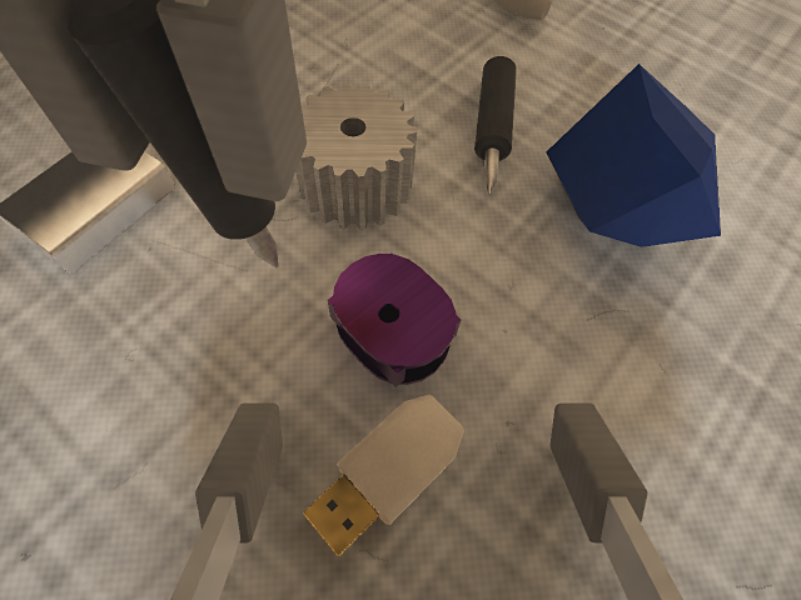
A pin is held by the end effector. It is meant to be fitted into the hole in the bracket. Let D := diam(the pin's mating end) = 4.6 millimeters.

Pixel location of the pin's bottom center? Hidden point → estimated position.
[276, 266]
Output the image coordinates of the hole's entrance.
[388, 313]
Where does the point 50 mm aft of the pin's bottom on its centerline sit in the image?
[149, 61]
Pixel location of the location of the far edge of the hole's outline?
[387, 304]
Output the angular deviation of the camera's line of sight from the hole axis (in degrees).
26°
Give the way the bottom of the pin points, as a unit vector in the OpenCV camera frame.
[0.11, 0.46, 0.88]
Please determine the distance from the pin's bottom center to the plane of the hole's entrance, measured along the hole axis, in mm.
22.3 mm
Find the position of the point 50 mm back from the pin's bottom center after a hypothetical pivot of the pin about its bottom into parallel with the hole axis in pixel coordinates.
[212, 58]
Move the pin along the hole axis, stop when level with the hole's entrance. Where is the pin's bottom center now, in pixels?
[291, 313]
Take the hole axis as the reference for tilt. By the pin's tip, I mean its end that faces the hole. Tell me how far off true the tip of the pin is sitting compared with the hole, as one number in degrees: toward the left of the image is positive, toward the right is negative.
-9°
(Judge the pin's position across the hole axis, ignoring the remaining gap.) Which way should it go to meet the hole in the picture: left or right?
Right
